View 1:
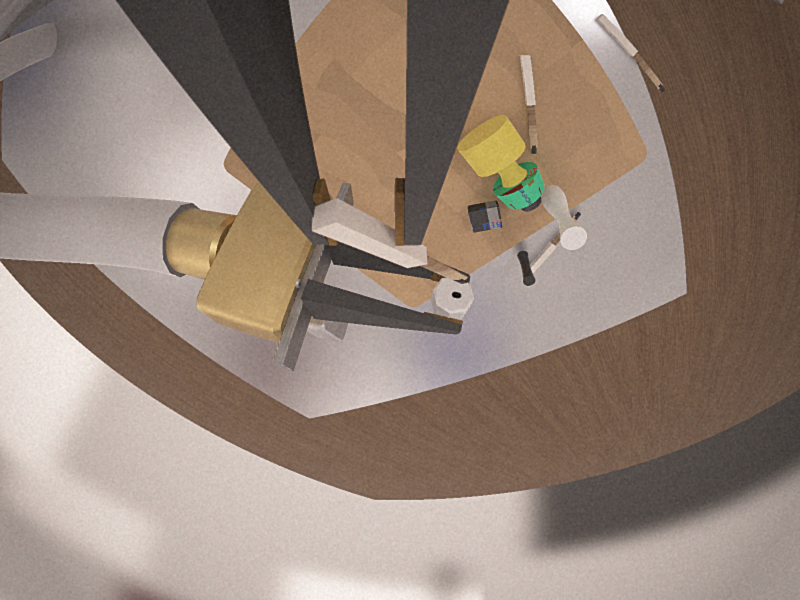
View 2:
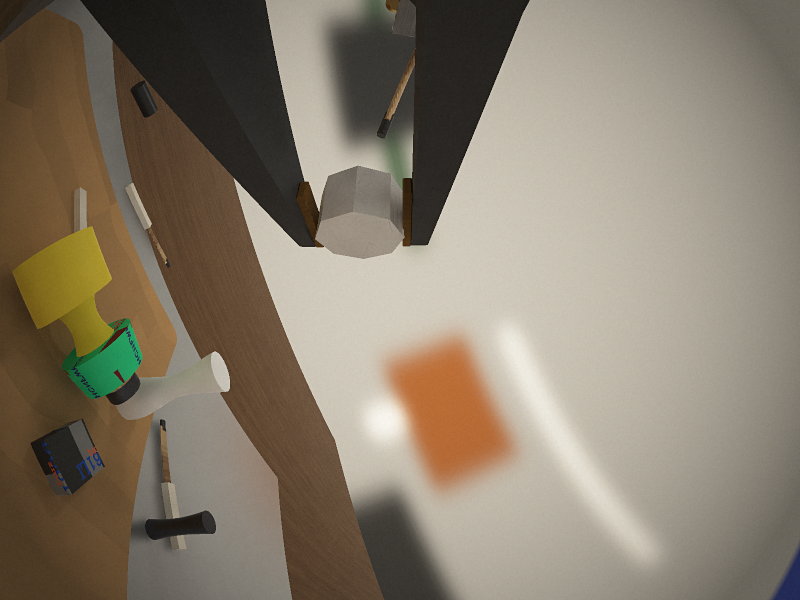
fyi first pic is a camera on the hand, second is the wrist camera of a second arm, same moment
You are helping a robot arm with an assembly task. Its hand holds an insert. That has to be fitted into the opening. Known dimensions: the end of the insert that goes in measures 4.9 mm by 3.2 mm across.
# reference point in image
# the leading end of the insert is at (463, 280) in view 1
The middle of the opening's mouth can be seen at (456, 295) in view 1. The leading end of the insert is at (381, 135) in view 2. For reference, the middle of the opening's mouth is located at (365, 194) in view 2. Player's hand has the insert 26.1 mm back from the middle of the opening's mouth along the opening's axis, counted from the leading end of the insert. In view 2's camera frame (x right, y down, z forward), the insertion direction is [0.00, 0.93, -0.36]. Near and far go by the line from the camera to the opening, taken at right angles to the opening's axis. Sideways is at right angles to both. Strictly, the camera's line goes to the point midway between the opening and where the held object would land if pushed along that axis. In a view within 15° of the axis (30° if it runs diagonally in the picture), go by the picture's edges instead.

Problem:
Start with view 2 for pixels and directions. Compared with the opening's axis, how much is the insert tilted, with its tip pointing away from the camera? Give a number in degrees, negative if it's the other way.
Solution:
30

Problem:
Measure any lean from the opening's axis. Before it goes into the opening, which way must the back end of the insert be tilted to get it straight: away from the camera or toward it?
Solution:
The back end must be tilted 30° away from the camera.

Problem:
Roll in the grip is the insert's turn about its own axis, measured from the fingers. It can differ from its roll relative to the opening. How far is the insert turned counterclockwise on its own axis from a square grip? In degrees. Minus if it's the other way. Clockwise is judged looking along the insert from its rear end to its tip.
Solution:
4

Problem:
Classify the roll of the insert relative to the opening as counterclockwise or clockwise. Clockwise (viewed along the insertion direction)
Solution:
counterclockwise

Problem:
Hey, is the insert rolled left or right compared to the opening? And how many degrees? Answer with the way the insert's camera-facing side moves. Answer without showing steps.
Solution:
right, 12°

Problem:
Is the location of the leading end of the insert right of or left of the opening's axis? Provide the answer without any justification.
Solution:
right

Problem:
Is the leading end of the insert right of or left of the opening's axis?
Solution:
right

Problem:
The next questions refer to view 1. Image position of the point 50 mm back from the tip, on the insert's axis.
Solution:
(414, 256)

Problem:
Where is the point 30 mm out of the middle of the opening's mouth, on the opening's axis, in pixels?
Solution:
(466, 270)

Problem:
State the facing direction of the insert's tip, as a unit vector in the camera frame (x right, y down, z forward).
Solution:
[0.51, 0.12, 0.85]

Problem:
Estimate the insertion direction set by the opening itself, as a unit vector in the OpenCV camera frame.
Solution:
[0.00, 0.39, 0.92]

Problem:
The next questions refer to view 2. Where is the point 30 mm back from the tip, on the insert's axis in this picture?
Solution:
(409, 67)

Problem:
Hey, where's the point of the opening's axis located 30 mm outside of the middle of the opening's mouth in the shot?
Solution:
(370, 128)

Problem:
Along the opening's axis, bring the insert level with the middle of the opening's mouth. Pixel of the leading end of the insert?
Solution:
(377, 194)

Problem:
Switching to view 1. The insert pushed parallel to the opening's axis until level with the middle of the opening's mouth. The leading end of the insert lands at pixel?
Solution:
(455, 300)

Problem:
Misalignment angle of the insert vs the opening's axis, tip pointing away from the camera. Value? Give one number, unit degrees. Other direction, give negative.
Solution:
26
